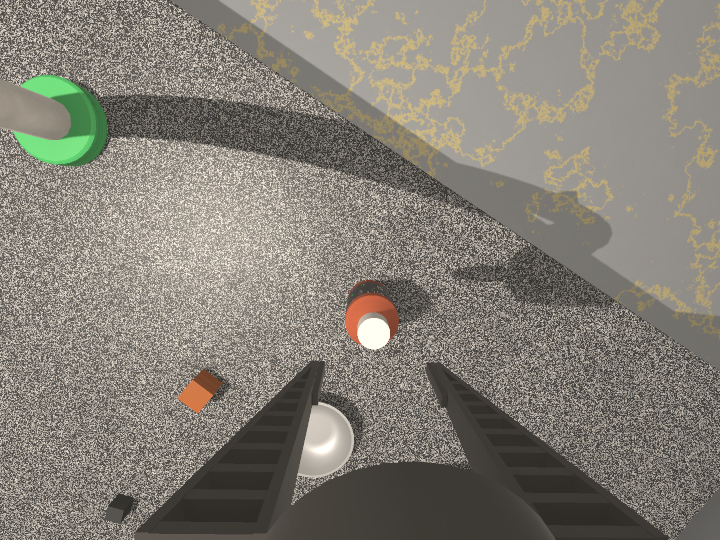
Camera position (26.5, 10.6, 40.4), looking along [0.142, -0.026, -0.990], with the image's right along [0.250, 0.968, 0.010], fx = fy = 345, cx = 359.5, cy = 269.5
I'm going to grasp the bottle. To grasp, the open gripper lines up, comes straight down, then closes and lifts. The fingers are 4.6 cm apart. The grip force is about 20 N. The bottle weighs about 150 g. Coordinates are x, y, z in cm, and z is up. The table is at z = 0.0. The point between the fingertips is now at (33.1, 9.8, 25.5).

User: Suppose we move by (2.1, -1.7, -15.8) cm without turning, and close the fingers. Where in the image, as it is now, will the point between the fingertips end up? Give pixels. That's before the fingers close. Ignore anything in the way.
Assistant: (353, 319)

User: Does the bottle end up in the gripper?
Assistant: No.

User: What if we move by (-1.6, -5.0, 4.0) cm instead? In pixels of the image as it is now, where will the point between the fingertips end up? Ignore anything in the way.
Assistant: (228, 408)

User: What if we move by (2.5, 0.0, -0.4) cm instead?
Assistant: (387, 411)
